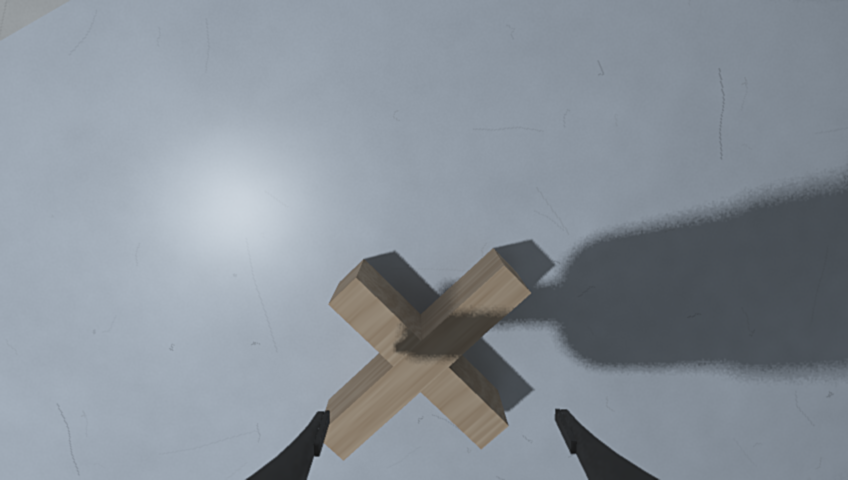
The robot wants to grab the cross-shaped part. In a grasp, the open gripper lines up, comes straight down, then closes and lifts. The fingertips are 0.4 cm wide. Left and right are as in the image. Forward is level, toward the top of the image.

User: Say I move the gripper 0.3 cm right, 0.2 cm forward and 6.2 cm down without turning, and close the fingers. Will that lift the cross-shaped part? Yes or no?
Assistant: Yes

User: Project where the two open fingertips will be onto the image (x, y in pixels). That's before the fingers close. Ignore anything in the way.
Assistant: (358, 336) and (525, 335)
